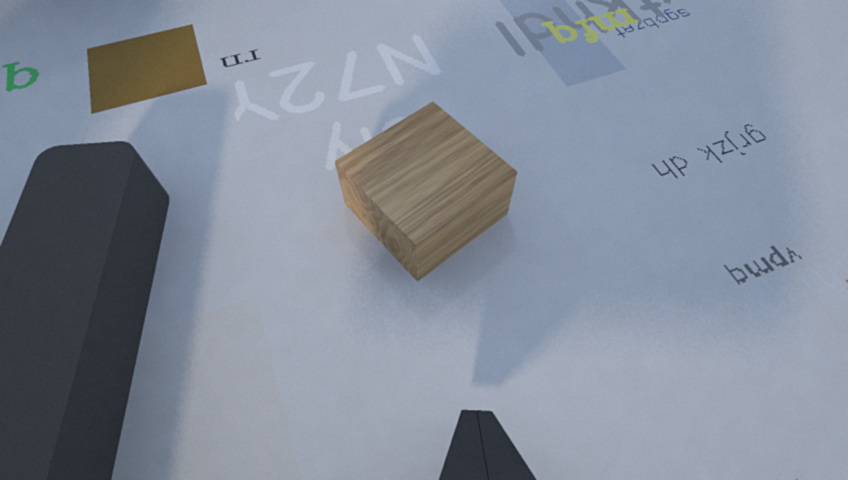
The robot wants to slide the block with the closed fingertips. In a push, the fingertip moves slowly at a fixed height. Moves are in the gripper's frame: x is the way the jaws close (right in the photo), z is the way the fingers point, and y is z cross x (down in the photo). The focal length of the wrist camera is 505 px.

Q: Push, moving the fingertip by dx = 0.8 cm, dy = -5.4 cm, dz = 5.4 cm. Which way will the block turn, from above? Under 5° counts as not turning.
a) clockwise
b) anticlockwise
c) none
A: b

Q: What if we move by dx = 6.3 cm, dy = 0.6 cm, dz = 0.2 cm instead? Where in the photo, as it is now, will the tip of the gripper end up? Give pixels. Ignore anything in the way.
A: (746, 446)
